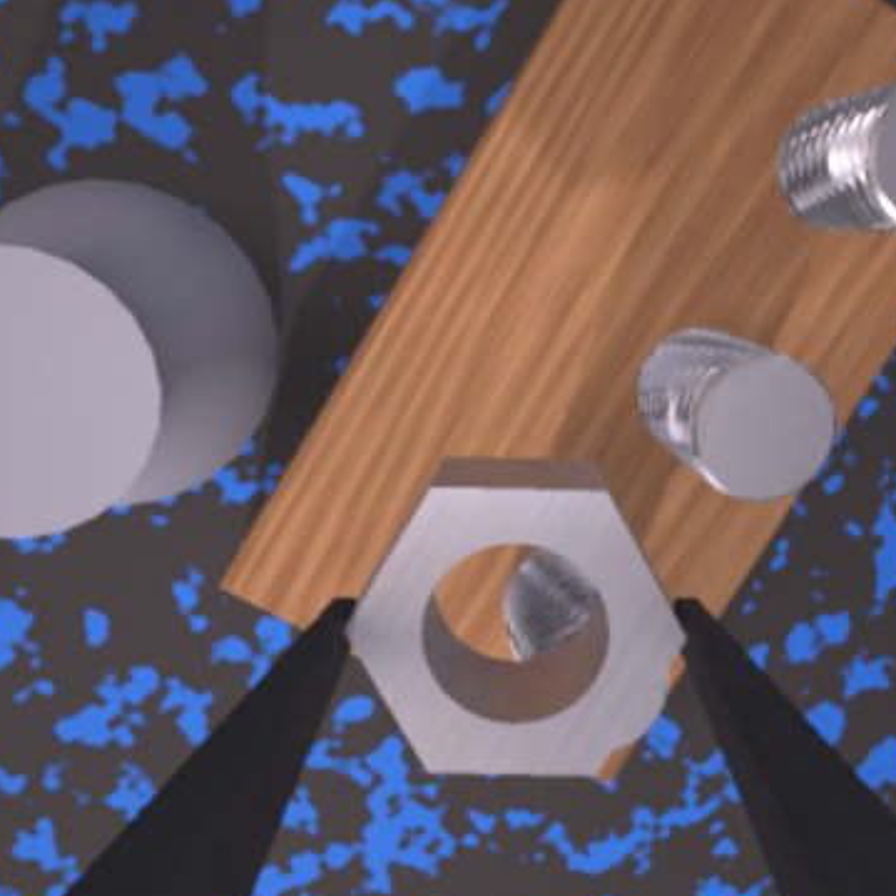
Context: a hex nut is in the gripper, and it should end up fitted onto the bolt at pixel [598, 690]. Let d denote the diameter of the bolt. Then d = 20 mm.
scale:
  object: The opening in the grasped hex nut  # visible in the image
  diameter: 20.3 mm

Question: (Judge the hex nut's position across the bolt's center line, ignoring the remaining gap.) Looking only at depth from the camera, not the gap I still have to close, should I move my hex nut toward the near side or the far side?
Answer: Toward the far side.

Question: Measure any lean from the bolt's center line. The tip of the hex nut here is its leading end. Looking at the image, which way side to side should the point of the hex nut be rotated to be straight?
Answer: Left

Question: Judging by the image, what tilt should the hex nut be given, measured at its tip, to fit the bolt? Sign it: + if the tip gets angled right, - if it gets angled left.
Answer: -5°

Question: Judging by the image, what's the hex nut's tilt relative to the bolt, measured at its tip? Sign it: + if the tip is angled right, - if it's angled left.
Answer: 5°

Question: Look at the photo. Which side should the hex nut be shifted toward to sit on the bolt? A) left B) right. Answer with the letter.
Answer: B

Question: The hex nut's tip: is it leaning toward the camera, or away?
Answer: away

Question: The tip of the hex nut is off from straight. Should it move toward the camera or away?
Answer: toward
